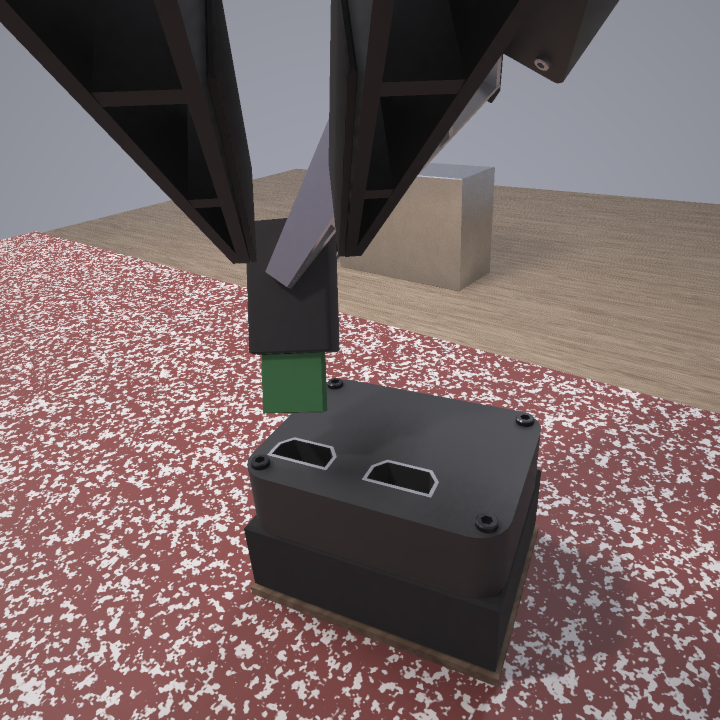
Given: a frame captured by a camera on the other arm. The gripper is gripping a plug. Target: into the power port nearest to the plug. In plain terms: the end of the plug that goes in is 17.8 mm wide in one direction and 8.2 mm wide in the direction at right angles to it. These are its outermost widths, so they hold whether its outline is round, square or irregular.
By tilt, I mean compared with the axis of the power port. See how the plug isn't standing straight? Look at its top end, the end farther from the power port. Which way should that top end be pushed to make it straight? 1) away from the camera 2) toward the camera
2
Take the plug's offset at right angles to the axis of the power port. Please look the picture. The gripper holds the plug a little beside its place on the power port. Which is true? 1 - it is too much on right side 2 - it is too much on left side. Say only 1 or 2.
2
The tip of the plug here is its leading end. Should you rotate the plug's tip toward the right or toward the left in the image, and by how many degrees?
Toward the right, 5.5°
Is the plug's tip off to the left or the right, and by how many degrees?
The left, 5.5°
